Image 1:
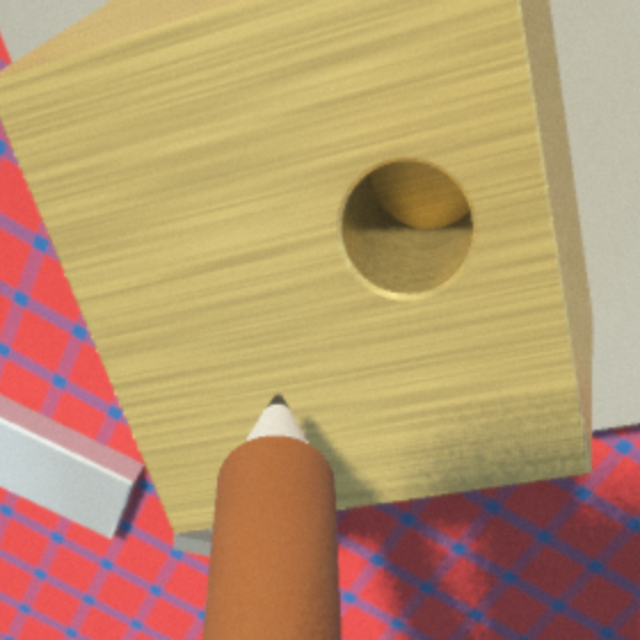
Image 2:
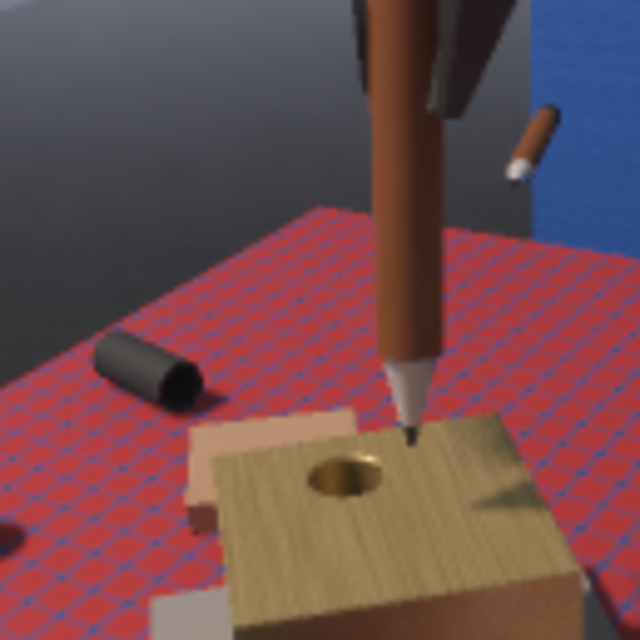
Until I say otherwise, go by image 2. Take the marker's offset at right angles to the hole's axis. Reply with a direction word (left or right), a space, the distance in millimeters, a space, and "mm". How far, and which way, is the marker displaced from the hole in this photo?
right 14.3 mm
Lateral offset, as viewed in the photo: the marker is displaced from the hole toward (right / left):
Right
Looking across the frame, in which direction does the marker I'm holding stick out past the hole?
To the right.
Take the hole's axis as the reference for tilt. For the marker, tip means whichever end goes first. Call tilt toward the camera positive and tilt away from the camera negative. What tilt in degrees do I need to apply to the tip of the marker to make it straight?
-11°
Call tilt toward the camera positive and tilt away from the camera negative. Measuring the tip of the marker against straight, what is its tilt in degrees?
+11°
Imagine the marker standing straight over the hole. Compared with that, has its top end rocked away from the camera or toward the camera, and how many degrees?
Away from the camera, 11 degrees.
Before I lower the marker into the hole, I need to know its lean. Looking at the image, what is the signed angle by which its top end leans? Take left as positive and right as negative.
-3°
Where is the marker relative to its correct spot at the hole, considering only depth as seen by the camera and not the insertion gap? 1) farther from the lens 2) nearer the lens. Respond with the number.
2
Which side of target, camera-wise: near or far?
Near.
